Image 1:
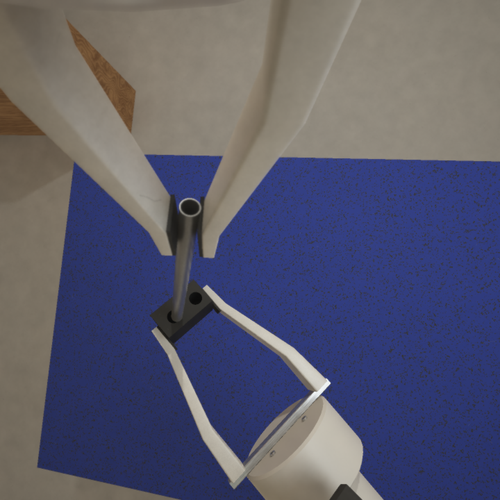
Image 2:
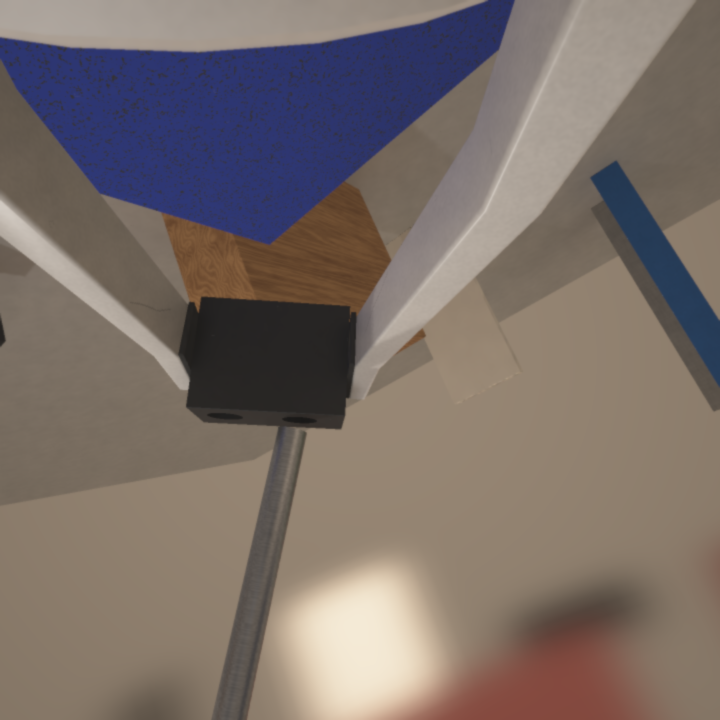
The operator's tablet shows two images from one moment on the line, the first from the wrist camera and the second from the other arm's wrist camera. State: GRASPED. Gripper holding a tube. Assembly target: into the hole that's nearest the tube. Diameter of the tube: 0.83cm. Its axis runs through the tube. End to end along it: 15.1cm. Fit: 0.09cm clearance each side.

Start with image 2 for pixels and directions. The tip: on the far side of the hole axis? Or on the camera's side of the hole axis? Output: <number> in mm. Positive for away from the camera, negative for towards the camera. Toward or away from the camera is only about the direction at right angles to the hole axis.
-2
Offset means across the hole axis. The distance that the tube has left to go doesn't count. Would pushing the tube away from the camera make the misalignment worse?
No
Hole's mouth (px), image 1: [173, 316]
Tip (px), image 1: [176, 316]
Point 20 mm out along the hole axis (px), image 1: [170, 310]
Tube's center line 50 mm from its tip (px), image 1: [179, 294]
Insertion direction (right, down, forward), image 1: [-0.08, 0.38, 0.92]
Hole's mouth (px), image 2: [299, 420]
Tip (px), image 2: [292, 430]
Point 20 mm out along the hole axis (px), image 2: [294, 491]
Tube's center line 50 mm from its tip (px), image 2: [250, 624]
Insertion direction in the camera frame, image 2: [0.04, -0.95, 0.29]
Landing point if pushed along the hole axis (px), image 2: [293, 418]
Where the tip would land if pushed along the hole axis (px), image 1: [177, 317]
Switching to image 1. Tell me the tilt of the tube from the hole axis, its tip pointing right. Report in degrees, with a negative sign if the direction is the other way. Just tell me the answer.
-7
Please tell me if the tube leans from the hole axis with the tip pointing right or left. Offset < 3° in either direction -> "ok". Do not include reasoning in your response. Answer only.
Left
